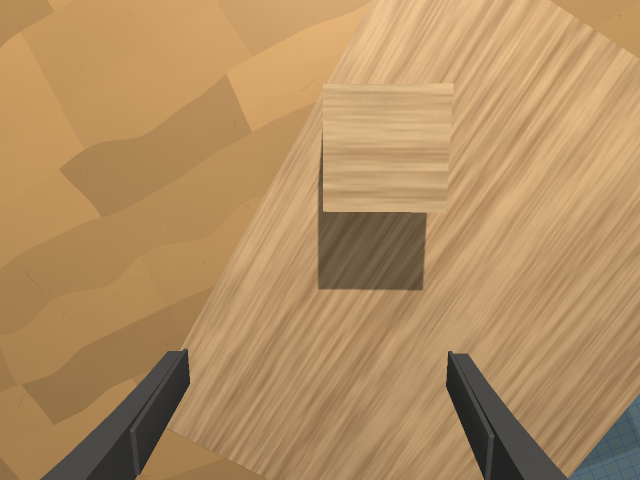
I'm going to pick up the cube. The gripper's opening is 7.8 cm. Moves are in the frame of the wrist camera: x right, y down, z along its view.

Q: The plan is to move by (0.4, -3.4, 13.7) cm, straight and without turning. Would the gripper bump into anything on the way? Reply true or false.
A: false
